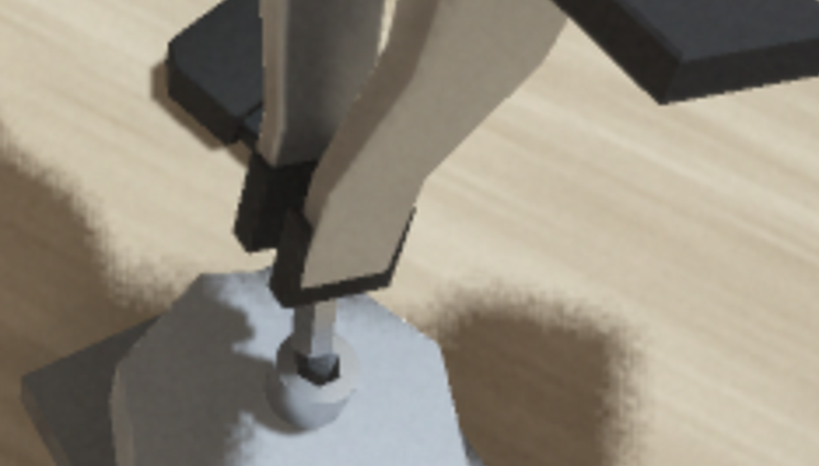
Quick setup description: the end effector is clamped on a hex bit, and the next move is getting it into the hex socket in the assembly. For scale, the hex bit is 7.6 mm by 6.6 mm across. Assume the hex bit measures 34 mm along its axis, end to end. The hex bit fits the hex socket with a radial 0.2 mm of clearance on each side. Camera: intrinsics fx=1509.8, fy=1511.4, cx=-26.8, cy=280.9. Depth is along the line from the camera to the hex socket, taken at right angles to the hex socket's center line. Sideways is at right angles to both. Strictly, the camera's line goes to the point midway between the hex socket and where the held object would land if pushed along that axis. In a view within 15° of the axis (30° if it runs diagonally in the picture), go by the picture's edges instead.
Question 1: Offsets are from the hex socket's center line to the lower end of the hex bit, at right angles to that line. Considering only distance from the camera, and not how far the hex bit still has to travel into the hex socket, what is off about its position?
It is too far from the camera

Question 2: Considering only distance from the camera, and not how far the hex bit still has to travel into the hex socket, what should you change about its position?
Move it closer to the camera

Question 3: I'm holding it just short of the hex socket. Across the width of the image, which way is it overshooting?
To the left.

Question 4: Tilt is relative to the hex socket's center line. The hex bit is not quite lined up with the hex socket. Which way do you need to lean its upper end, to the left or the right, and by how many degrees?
To the right, 12°

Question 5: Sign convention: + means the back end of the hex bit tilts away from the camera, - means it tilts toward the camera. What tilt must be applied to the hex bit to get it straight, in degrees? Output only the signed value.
-9

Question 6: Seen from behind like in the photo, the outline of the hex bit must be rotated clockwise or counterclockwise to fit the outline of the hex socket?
counterclockwise

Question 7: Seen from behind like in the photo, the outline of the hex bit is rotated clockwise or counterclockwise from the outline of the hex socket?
clockwise

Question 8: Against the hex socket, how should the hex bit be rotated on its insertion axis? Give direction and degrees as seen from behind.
Anticlockwise 7°
